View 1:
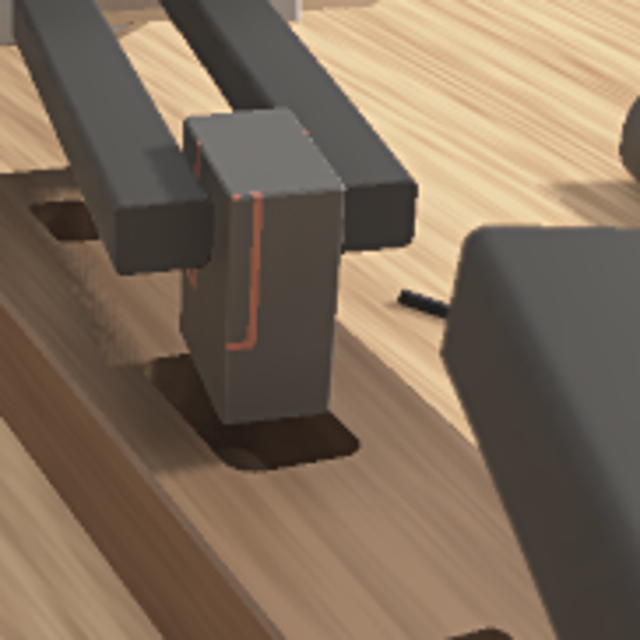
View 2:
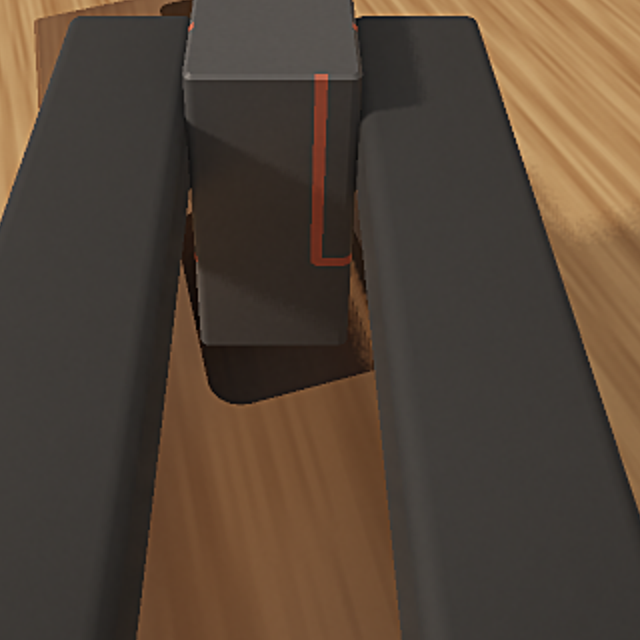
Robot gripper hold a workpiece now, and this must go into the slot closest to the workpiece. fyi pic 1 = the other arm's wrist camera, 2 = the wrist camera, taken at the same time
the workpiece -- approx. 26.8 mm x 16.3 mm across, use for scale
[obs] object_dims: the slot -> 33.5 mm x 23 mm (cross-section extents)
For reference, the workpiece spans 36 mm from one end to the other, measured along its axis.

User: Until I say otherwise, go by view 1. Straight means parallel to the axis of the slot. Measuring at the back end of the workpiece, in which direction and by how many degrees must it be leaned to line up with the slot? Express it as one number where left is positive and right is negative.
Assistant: -5°
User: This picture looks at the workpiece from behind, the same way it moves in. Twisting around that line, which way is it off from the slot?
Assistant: Clockwise.
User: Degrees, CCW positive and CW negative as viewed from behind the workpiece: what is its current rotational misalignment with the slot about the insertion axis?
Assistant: -13°
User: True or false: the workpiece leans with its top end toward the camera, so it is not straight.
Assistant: True
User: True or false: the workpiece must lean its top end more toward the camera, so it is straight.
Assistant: False
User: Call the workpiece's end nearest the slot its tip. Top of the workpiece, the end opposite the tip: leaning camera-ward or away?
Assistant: Camera-ward
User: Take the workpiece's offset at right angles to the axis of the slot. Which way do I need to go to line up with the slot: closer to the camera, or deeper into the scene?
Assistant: Closer to the camera.
